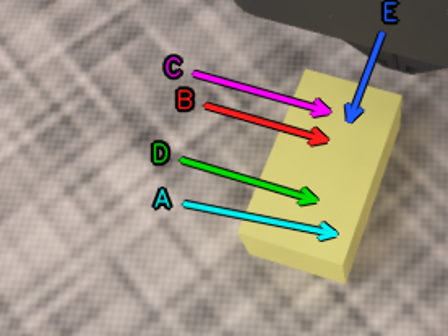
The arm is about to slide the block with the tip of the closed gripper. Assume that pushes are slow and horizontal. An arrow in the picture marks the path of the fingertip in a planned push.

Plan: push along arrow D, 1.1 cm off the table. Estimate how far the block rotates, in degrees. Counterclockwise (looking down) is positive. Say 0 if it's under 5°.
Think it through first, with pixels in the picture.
The push goes from [182, 160] to [314, 199].
In the picture, it goes mostly right.
The center of mass is at [325, 175].
The push's line passes below the center of mass.
Pushing right, below the center of mass, turns it counterclockwise.
Answer: 29
